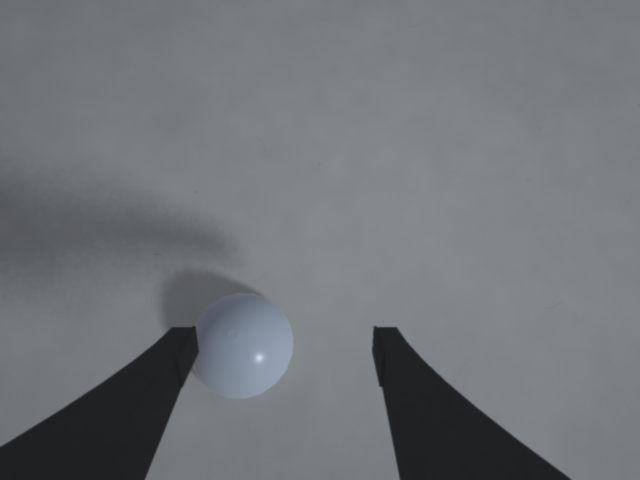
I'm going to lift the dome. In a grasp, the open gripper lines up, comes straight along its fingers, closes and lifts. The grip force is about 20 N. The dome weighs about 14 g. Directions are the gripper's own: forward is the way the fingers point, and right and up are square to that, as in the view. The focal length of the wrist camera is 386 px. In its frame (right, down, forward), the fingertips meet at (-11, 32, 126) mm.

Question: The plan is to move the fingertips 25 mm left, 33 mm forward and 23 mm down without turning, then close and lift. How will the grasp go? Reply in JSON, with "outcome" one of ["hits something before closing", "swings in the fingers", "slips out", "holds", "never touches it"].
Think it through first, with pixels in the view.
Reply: Open fingertips: (166, 340) and (301, 340)
Their height above the table: 8 mm
Way in: clear.
The fingers overlap it by 17 mm from their tips.
Width at the pads: 42 mm
Once gripped, the pads press on it about 15° from head-on.
Weight: about 14 g
Center of mass: (239, 340)
The pads can hold that.
Answer: {"outcome": "holds"}
